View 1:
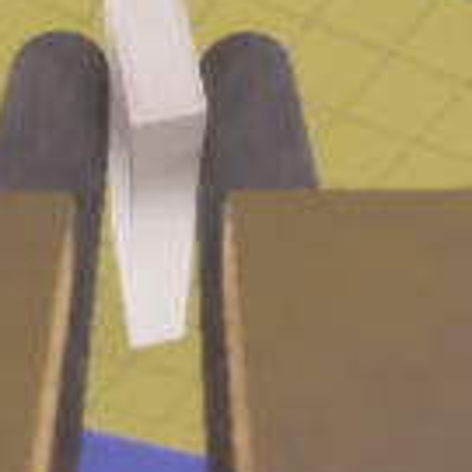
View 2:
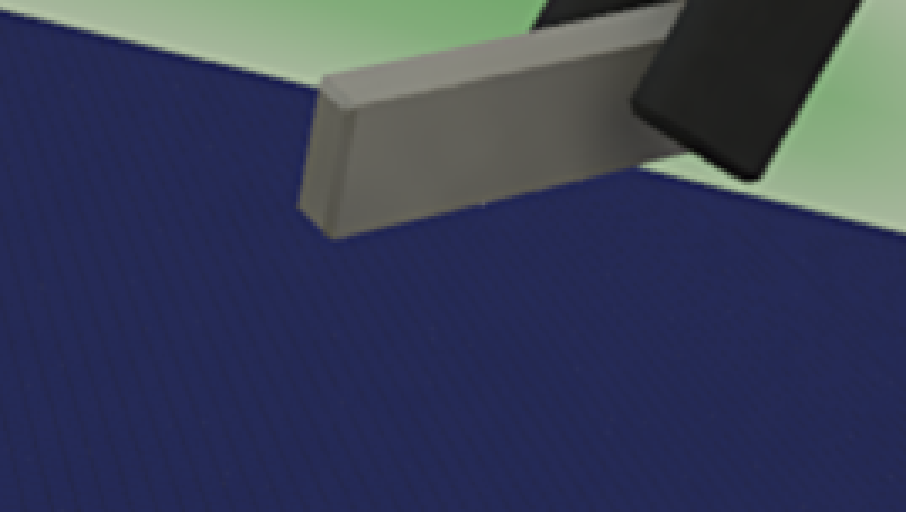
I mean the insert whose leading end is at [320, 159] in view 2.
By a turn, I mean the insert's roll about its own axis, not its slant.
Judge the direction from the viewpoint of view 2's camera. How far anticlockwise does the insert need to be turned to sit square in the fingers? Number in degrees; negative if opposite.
11.5

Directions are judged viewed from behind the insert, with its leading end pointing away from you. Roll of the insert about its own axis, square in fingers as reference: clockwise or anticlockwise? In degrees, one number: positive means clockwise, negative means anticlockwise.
-11.5
